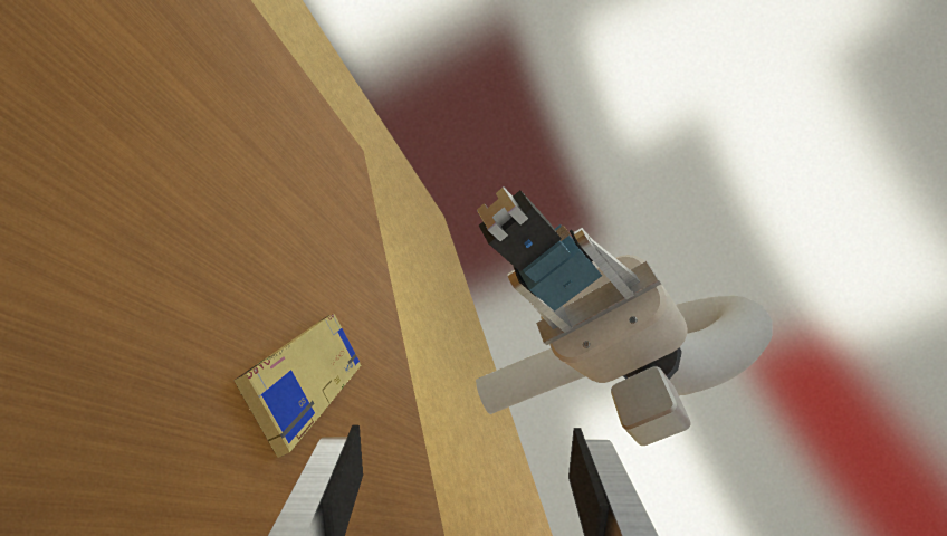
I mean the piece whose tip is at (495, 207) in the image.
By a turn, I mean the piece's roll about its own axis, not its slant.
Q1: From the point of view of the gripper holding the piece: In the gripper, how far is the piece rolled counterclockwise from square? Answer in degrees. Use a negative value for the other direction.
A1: -9
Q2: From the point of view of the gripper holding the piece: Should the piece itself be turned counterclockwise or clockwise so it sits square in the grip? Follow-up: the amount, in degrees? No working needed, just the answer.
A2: 9° counterclockwise
